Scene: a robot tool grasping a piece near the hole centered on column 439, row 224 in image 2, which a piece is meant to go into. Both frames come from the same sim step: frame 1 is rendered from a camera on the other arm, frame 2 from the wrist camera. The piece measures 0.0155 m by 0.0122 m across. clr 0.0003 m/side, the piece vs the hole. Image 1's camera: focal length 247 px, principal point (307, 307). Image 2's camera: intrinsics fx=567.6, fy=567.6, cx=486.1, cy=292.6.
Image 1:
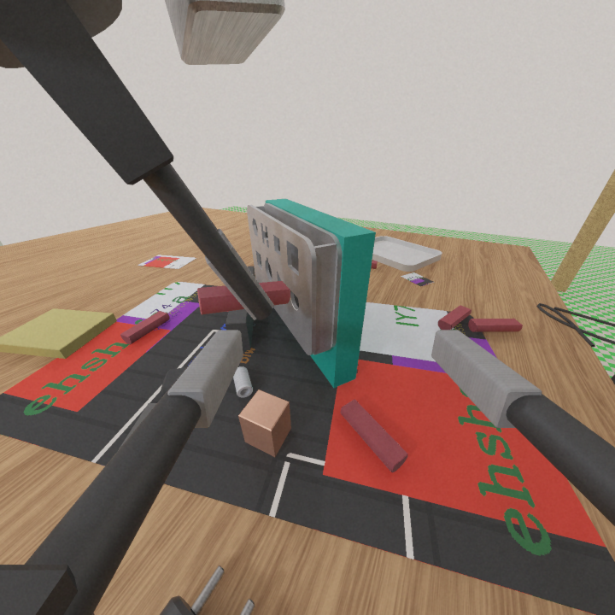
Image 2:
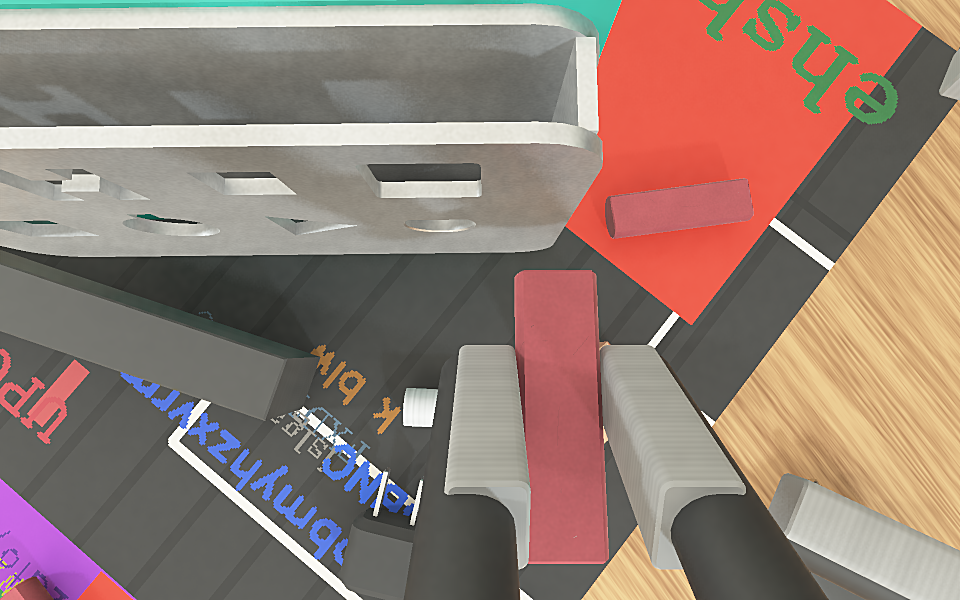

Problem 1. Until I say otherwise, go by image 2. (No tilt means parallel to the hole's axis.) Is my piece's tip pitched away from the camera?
Yes.
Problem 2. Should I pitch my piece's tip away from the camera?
No.
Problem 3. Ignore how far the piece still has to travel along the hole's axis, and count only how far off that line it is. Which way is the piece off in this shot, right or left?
It's off to the right.
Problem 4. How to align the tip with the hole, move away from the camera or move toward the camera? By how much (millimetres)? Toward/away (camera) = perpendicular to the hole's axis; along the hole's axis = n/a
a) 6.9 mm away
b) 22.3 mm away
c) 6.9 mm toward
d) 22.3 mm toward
b
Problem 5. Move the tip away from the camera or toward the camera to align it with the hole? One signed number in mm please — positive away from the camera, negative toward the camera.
+22.3
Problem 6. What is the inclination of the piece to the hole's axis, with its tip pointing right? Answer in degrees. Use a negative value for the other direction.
+1
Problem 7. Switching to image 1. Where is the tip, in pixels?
(285, 291)
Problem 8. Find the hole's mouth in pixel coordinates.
(294, 299)
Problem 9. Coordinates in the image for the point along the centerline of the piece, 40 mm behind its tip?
(218, 298)
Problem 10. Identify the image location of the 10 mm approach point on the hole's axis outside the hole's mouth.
(282, 302)
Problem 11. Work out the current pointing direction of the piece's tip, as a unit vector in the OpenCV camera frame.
[0.90, -0.13, 0.43]
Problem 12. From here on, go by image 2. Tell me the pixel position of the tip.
(554, 275)
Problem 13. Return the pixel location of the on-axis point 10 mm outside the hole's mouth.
(439, 267)
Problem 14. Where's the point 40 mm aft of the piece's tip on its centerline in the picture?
(561, 497)
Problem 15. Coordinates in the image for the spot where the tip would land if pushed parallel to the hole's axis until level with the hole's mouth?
(553, 197)
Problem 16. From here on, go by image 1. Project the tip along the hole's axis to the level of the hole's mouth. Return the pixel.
(307, 286)
